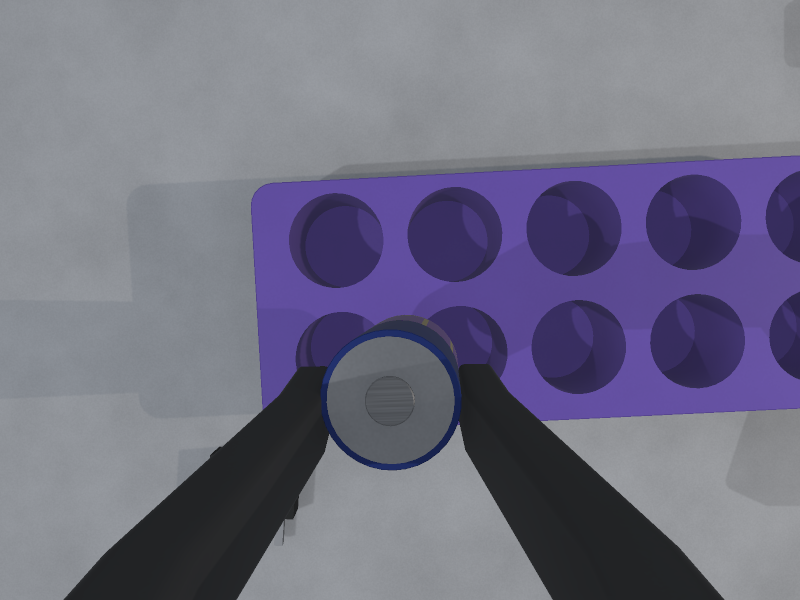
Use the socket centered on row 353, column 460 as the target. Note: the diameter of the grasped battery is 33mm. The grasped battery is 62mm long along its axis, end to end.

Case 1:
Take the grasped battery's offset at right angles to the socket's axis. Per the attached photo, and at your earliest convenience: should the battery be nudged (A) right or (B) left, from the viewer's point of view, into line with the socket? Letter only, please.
A
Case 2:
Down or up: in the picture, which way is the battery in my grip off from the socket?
down
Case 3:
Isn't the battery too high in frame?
No
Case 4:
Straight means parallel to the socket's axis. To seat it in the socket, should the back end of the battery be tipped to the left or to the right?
right
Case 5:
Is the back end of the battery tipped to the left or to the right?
left
